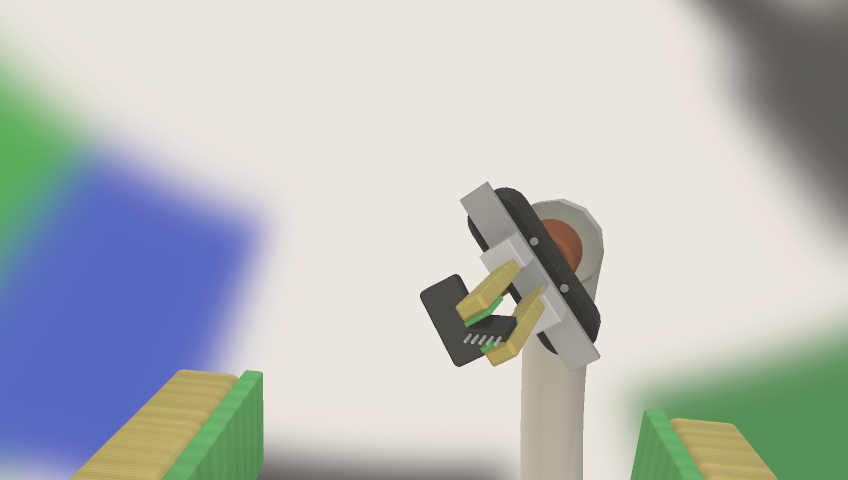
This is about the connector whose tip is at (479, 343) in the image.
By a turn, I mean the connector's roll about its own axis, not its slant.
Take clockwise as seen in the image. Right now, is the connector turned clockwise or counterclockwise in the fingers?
Clockwise
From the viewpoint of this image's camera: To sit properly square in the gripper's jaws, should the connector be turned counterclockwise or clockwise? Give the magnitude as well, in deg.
31 degrees counterclockwise
